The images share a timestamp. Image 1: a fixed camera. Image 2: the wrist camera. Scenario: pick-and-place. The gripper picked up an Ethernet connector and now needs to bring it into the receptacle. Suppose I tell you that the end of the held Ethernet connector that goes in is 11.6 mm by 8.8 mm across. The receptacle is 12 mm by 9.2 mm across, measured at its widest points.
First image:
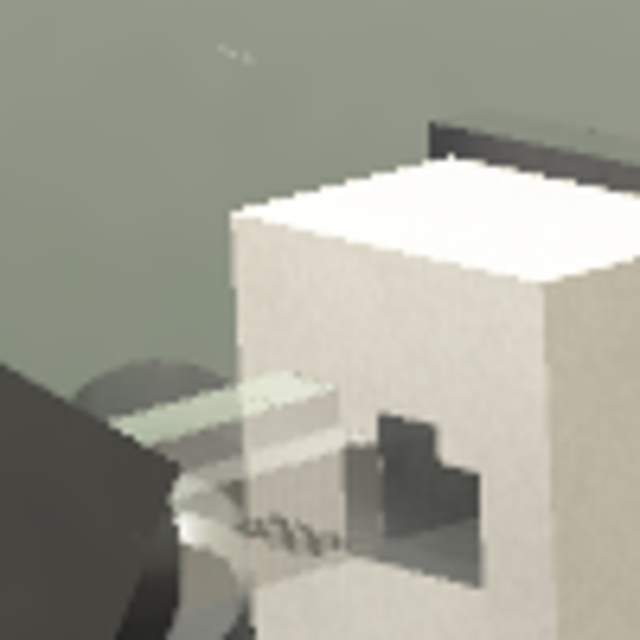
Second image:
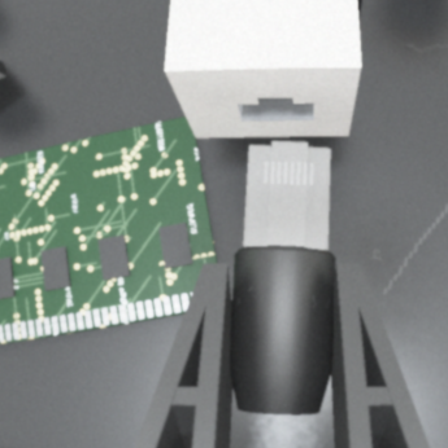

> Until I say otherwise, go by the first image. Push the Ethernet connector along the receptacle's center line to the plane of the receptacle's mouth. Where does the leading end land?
(432, 440)

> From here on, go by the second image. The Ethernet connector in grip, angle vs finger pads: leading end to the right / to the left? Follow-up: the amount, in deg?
2 degrees right

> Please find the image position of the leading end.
(289, 152)

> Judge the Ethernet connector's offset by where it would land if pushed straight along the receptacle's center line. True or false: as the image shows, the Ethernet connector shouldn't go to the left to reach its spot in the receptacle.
False

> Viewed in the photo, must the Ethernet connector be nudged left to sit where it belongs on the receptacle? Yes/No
Yes

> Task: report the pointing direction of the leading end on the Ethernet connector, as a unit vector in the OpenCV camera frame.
[0.04, -0.97, 0.23]

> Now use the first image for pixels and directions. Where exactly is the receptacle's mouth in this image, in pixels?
(412, 513)

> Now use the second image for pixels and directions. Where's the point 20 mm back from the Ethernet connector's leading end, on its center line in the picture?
(283, 287)

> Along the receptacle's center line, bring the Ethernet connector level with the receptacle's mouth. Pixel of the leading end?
(289, 100)

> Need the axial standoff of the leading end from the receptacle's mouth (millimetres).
8.6

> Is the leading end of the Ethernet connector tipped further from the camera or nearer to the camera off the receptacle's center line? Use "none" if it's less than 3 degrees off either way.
none

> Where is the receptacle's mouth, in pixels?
(276, 112)

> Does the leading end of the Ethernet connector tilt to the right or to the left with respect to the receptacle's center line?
Right

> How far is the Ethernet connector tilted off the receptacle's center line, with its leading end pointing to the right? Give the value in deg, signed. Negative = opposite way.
+2

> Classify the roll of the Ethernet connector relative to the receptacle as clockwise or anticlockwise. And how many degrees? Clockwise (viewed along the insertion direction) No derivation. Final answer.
2 degrees clockwise

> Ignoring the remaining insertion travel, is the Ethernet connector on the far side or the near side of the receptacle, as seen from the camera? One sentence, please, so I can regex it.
It is on the near side.

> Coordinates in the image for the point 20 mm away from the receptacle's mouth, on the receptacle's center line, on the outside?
(276, 234)

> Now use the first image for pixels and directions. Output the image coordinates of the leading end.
(319, 471)

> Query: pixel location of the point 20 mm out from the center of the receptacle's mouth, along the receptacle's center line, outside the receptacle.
(146, 588)

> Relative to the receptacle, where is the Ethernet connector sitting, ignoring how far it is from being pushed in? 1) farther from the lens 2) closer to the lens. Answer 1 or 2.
2

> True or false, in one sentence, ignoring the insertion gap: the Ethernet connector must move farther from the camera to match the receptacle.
True, it must move farther from the camera.
